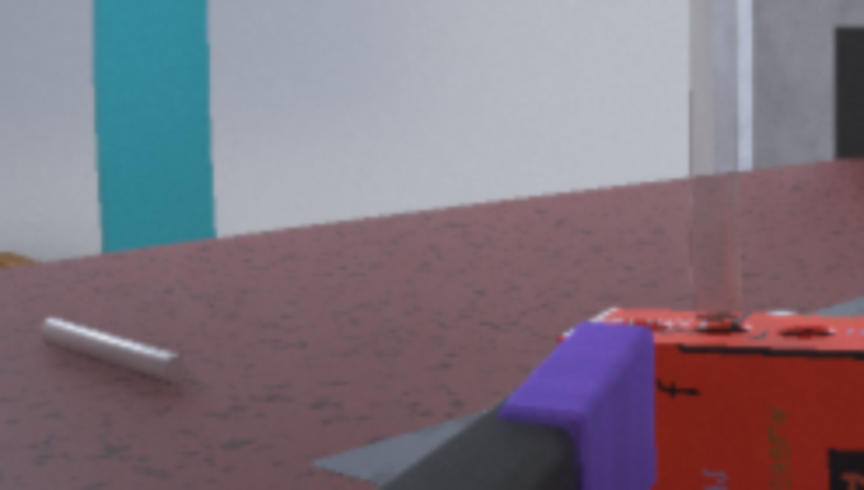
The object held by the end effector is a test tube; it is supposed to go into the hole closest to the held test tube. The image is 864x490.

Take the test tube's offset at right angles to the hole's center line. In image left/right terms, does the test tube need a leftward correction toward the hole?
No
